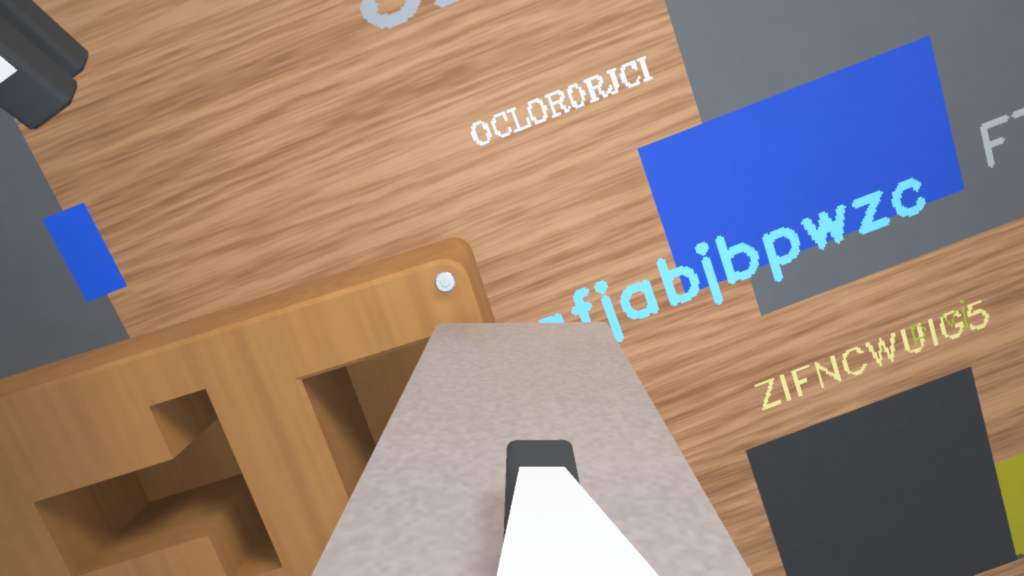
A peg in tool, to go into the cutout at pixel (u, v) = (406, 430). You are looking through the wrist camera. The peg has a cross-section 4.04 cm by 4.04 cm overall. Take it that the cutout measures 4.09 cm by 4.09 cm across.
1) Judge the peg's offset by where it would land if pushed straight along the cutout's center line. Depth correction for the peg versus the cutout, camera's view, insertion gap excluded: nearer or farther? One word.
farther
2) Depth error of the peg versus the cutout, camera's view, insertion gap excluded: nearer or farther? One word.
nearer
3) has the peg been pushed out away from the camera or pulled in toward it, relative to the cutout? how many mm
pulled in toward the camera, 11.1 mm
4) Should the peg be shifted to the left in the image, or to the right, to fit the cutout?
It should be shifted to the left.
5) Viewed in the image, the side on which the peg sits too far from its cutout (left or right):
Right
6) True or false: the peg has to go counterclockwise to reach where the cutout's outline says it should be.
True.
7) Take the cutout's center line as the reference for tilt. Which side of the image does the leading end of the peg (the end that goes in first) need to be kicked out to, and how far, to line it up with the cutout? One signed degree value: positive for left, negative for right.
3°
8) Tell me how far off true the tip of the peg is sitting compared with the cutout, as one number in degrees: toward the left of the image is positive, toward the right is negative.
-3°
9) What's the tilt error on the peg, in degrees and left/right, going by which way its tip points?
3° right
